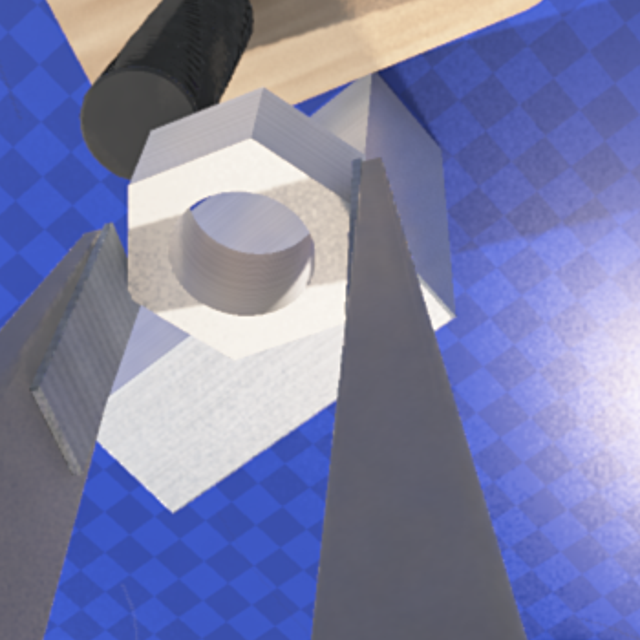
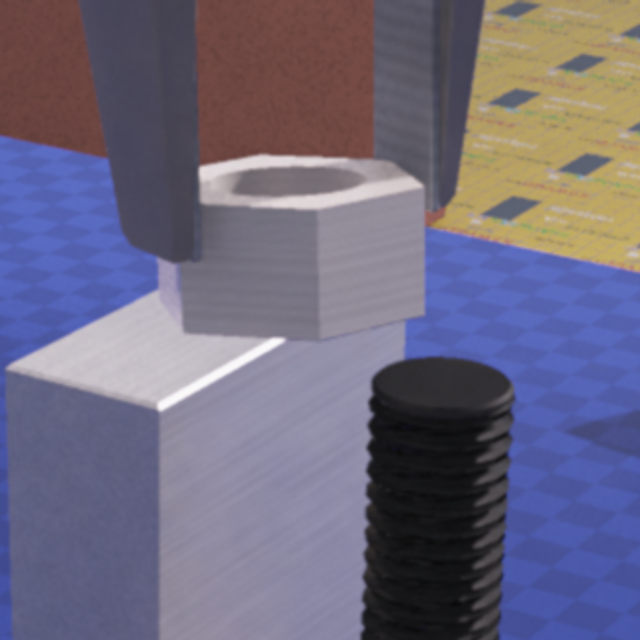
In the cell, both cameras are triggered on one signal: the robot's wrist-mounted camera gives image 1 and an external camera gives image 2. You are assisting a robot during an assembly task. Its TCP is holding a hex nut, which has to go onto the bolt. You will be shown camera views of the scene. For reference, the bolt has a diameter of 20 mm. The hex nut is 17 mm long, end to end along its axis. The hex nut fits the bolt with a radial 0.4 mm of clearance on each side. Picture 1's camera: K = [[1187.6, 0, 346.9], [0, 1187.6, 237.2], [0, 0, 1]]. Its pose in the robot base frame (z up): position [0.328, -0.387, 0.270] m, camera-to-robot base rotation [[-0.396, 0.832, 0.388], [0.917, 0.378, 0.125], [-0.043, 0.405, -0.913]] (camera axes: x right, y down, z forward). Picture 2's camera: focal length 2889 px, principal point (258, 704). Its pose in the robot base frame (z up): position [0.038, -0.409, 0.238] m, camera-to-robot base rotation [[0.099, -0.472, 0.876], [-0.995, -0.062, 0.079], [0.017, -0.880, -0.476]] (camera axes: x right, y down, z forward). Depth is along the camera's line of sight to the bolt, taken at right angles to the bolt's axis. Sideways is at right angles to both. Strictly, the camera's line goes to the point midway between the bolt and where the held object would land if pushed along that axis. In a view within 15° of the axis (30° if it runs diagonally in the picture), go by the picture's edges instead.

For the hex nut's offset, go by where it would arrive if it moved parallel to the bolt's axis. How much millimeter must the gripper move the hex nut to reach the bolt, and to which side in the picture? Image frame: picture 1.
20.6 mm to the left

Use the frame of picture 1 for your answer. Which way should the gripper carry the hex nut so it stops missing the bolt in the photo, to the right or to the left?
It should carry it to the left.

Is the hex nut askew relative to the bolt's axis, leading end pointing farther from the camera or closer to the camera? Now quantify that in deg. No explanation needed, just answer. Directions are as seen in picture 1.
7 deg closer

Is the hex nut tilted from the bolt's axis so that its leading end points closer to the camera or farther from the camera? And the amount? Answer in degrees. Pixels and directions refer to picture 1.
7 deg closer

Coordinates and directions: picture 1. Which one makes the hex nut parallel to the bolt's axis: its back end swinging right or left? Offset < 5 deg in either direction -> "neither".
neither

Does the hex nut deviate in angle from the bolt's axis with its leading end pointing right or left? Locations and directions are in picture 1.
left

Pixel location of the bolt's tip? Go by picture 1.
(139, 126)

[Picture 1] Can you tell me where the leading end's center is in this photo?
(254, 196)

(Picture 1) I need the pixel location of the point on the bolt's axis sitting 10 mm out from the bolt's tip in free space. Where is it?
(126, 147)

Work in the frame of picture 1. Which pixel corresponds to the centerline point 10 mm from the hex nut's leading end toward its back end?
(247, 230)

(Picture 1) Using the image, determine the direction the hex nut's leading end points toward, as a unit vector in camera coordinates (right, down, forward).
[0.04, -0.52, 0.85]

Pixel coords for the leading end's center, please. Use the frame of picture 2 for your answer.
(290, 309)

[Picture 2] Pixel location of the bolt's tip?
(442, 381)

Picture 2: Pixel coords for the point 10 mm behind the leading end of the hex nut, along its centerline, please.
(288, 234)

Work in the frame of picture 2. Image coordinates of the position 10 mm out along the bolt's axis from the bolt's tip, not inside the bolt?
(446, 310)

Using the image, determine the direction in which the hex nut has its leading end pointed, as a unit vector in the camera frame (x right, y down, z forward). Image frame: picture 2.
[0.03, 0.93, 0.36]

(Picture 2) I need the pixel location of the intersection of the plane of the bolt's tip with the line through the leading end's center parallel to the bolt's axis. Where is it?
(288, 374)

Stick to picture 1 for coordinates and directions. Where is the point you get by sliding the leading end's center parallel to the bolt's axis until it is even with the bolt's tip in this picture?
(261, 174)

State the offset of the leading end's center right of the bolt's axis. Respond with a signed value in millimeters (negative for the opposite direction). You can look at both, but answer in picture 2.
-20.6

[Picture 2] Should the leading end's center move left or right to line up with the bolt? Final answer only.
right

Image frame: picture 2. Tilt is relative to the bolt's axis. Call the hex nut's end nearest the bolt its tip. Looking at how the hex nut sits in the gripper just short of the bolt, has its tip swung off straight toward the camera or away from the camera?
Its tip has swung 7° toward the camera.

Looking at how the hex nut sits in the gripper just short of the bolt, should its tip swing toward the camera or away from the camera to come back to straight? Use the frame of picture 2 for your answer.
Its tip should swing 7° away from the camera.
